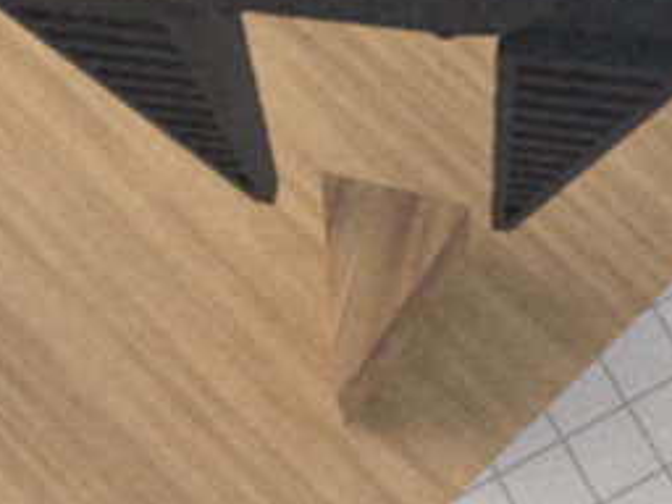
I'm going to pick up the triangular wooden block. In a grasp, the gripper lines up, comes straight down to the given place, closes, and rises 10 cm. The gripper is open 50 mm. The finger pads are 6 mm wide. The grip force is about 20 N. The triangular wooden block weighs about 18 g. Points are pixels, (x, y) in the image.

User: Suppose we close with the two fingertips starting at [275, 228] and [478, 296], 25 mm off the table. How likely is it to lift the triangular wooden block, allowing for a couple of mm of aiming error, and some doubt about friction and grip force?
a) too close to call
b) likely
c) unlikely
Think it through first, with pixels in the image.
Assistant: Way in: clear.
The fingers overlap it by 8 mm from their tips.
Width at the pads: 26 mm
Once gripped, the pads press on it about 20° from head-on.
Weight: about 18 g
Center of mass: [379, 277], 1 mm horizontally from the middle of where it's gripped
The pads can hold that.
Answer: b
